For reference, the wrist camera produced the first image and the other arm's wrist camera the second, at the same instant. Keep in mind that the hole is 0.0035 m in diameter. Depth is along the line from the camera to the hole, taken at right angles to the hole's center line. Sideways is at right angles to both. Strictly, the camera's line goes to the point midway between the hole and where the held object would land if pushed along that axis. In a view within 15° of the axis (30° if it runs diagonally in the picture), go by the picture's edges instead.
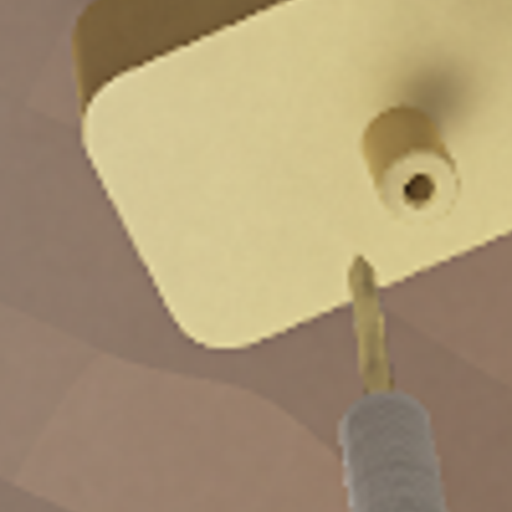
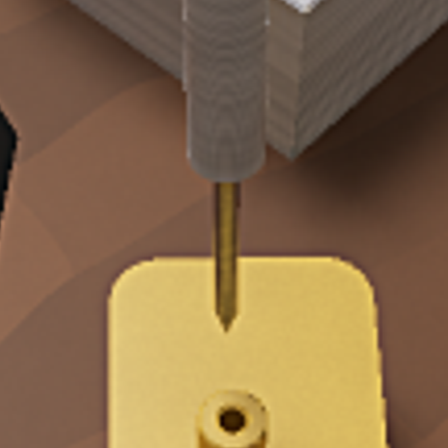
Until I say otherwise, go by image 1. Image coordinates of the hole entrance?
(420, 190)
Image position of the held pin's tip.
(358, 254)
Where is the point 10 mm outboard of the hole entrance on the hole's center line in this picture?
(438, 229)
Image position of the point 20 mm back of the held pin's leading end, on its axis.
(373, 352)
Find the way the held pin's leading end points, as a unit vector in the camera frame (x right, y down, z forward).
[-0.08, -0.62, 0.78]
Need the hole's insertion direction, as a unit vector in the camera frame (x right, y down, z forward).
[-0.17, -0.57, 0.80]
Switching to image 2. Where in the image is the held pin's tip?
(226, 331)
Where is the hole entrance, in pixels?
(232, 419)
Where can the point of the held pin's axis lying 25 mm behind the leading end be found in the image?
(226, 203)
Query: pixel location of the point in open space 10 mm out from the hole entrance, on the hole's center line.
(234, 381)
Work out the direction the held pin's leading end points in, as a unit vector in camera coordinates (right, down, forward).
[0.04, 0.60, 0.80]
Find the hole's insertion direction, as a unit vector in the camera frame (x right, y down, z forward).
[0.02, 0.52, 0.86]
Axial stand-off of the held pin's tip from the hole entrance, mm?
6.8 mm
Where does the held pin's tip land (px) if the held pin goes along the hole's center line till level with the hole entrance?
(225, 358)
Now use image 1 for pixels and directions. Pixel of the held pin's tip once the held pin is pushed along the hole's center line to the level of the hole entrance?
(348, 227)
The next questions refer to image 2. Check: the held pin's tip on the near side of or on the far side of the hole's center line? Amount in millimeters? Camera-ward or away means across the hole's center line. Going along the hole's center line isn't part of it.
9.0 mm to the far side
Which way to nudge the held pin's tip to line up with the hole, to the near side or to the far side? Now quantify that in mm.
9.0 mm to the near side
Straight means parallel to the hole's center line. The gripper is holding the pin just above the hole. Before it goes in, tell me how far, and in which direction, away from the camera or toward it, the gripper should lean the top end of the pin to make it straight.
6 degrees, toward the camera
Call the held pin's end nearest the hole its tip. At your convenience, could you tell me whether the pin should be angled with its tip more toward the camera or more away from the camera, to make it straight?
Away
